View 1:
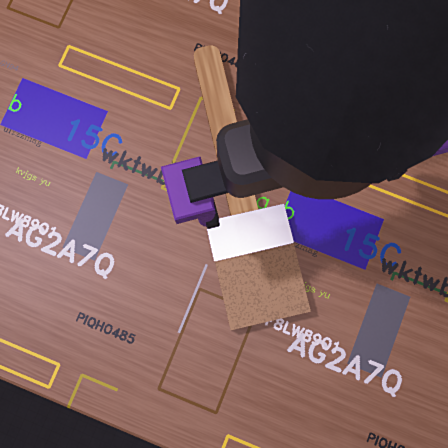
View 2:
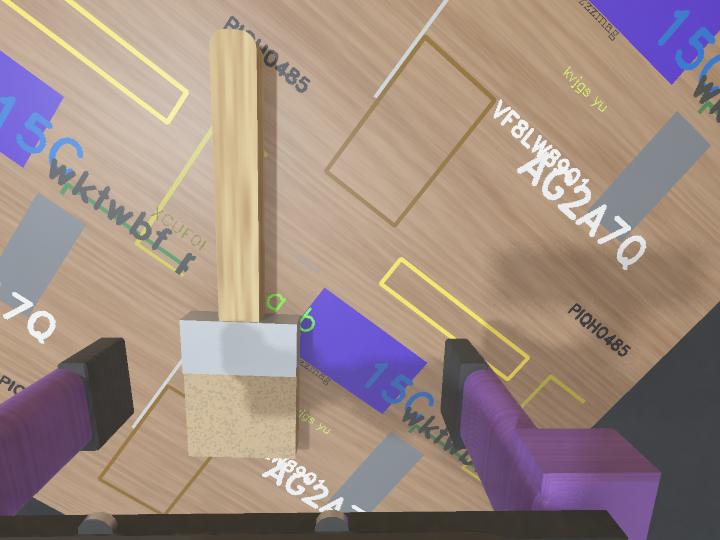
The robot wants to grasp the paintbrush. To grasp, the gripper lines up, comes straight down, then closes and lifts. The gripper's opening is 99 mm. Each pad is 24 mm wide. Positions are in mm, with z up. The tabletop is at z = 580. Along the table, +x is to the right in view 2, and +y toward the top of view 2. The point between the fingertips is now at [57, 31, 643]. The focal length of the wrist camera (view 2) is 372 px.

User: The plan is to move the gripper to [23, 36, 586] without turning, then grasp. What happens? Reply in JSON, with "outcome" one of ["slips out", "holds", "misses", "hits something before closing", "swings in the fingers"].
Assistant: {"outcome": "holds"}

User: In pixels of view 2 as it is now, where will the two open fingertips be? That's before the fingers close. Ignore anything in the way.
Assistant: [125, 306] and [341, 307]

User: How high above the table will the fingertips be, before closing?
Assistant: 6 mm

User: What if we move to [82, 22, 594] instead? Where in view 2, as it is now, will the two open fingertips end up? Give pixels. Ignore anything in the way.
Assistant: [252, 339] and [470, 340]
